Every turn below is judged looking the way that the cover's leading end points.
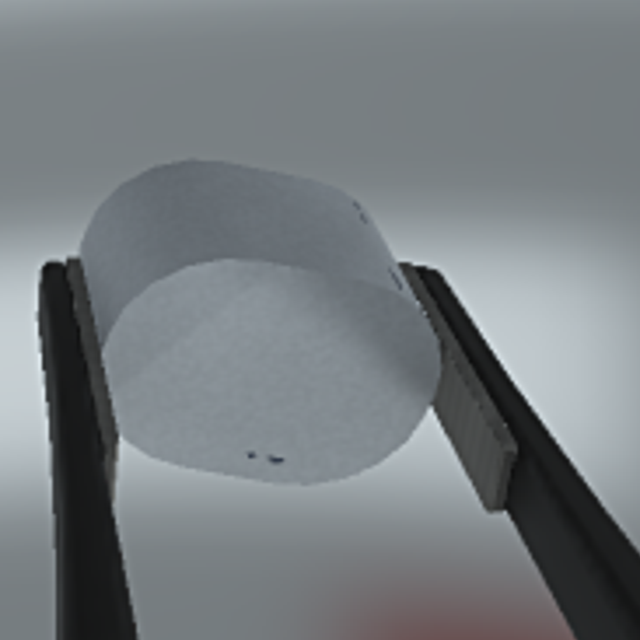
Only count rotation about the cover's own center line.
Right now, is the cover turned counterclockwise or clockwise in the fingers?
clockwise
